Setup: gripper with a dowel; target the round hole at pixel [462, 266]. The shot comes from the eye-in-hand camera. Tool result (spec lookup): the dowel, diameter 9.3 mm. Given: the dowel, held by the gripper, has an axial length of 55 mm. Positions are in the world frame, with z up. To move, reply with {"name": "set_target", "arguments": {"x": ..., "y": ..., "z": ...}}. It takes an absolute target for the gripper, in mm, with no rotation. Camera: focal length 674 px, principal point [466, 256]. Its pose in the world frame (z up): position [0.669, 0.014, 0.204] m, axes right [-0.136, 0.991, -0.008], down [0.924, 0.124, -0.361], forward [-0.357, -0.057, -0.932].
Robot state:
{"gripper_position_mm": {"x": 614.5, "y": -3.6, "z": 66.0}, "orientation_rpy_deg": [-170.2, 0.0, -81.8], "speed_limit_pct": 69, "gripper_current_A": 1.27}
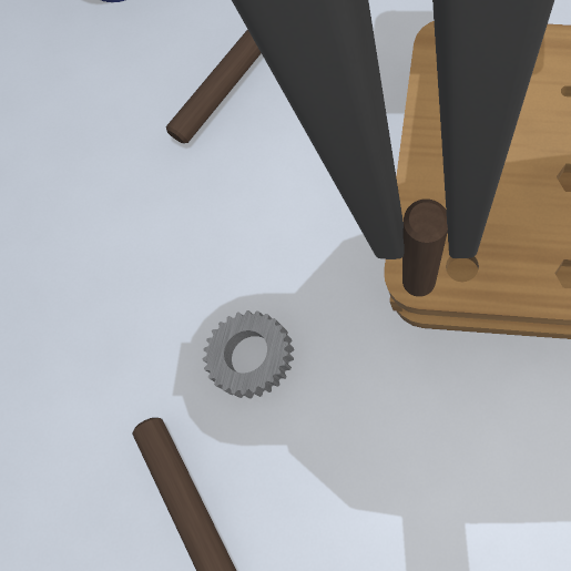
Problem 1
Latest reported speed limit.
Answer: 69%

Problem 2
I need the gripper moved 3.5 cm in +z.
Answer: {"name": "set_target", "arguments": {"x": 614.5, "y": -3.6, "z": 101.0}}

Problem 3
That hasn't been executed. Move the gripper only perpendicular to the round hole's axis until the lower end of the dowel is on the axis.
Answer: {"name": "set_target", "arguments": {"x": 601.6, "y": 6.5, "z": 66.0}}
